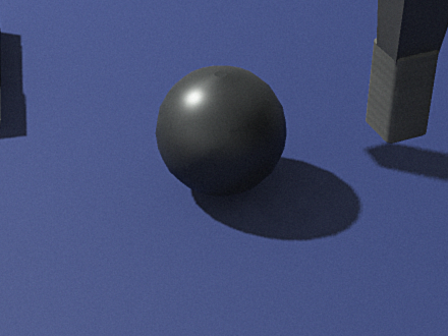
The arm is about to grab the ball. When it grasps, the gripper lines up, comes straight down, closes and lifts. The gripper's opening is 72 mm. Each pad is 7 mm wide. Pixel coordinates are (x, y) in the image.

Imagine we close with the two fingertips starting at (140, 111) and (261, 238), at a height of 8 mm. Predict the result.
It's held firmly, and lifts cleanly.
